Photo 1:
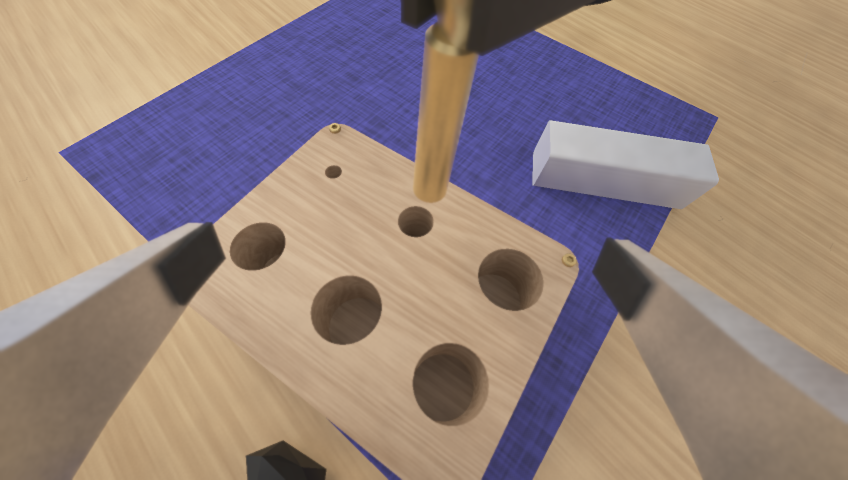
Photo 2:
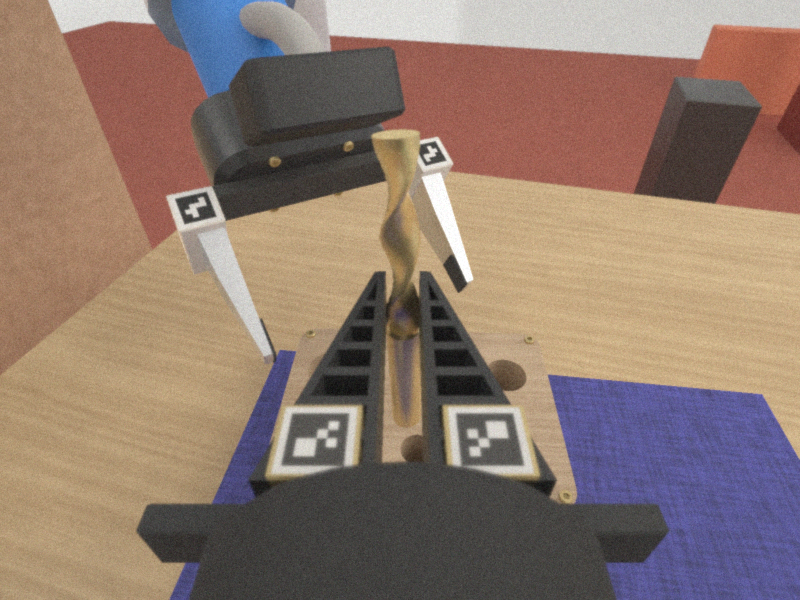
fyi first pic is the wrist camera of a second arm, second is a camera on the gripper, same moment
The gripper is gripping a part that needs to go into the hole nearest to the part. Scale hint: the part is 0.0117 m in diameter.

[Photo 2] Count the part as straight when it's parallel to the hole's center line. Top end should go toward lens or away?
away
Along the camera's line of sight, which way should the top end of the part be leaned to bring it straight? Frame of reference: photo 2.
Away from the camera
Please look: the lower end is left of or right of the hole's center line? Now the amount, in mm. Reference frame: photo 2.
left, 4.8 mm
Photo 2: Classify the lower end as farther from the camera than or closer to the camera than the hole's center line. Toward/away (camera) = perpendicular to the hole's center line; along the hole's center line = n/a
closer
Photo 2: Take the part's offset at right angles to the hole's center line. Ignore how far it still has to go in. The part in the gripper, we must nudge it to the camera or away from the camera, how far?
Away from the camera, 0.7 mm.
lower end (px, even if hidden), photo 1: (429, 190)
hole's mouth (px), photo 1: (415, 221)
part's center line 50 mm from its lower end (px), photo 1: (451, 48)
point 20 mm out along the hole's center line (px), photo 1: (416, 193)
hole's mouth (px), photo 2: (417, 449)
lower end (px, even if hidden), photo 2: (406, 416)
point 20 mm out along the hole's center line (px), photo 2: (418, 422)
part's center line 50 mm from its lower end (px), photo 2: (403, 332)
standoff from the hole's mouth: 24.8 mm
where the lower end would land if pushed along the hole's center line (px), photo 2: (406, 450)
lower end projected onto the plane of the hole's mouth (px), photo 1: (426, 225)
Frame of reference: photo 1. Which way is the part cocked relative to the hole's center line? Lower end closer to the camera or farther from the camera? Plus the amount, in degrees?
closer, 0.9°
